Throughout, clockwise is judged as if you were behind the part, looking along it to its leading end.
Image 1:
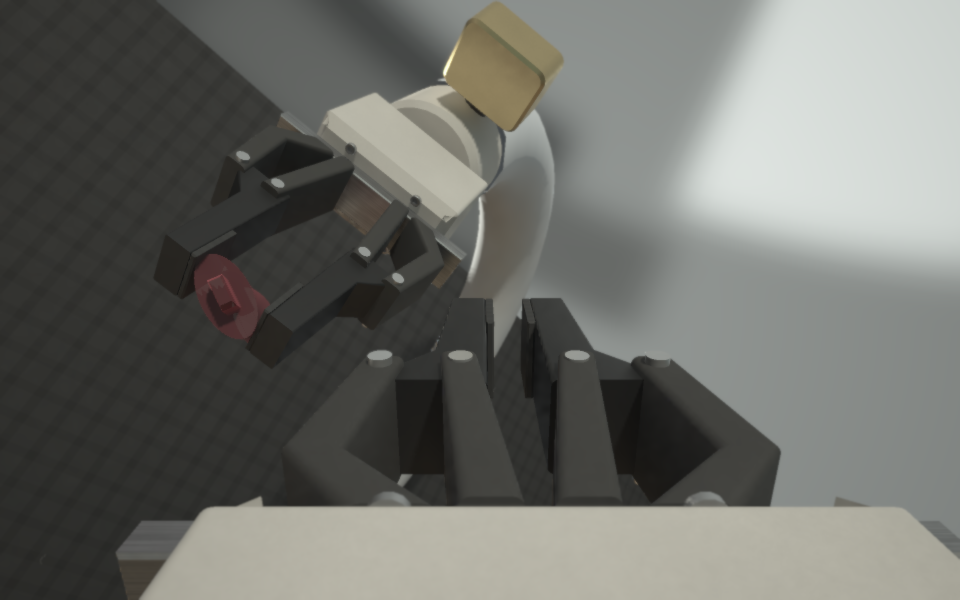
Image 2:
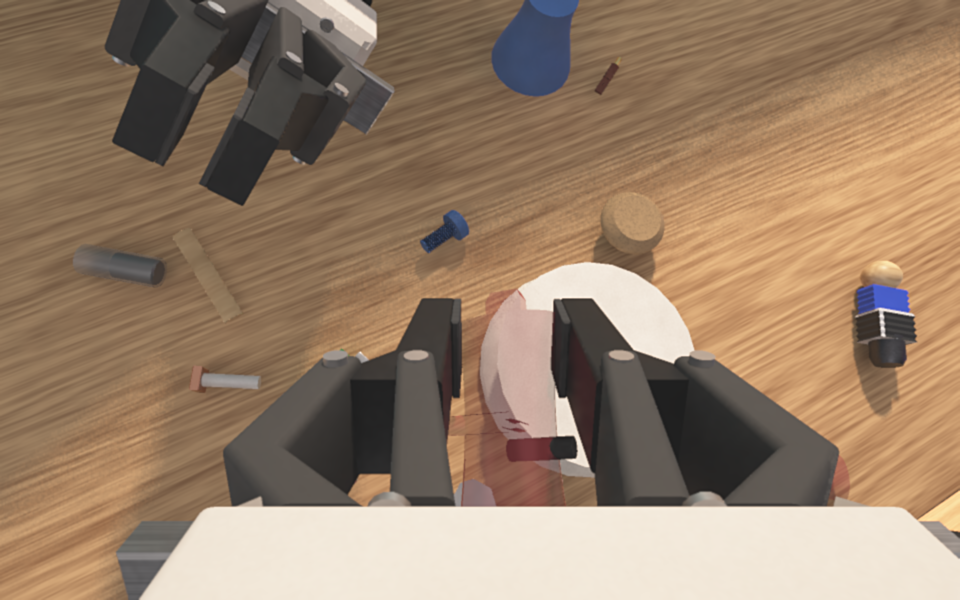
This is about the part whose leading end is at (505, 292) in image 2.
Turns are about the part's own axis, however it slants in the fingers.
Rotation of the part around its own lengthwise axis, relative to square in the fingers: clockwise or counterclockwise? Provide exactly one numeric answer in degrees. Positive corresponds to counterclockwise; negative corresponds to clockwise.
25.0
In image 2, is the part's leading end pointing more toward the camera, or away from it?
Away
